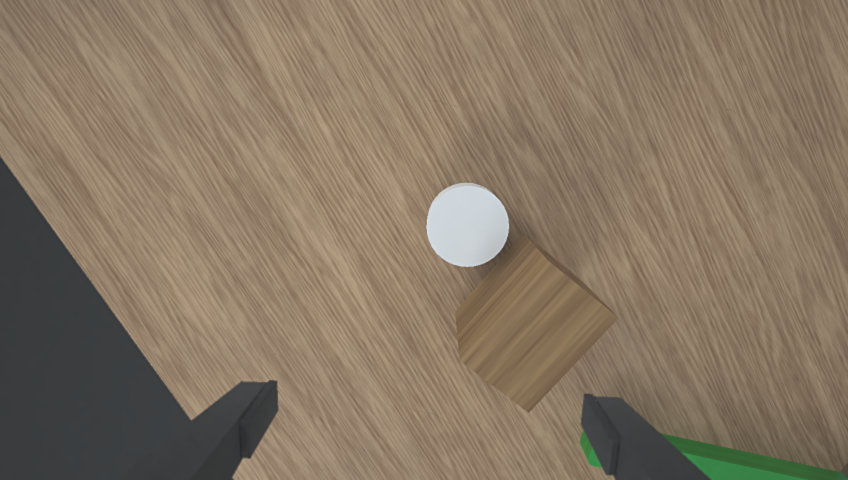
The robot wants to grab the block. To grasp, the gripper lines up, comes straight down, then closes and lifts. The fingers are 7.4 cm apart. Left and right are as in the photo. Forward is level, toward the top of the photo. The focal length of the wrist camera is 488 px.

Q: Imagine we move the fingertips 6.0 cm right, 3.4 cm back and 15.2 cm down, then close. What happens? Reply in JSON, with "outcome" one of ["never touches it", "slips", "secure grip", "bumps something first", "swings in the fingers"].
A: {"outcome": "secure grip"}

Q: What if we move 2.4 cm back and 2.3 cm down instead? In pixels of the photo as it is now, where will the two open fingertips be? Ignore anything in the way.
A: [307, 426] and [554, 437]

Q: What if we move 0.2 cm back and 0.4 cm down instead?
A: [284, 394] and [576, 406]
